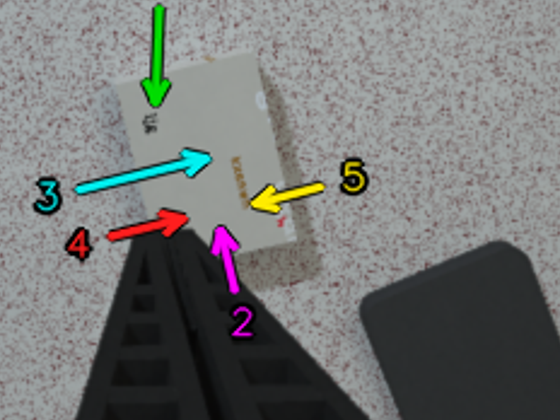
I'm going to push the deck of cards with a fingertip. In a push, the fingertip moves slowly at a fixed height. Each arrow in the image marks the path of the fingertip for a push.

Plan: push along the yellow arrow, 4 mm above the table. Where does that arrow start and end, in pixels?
From (320, 186) to (255, 203)

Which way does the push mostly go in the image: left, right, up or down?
left

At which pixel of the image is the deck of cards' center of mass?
(204, 158)

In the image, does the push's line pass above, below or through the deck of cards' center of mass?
Below it

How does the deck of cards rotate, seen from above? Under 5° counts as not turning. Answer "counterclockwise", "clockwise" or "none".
clockwise
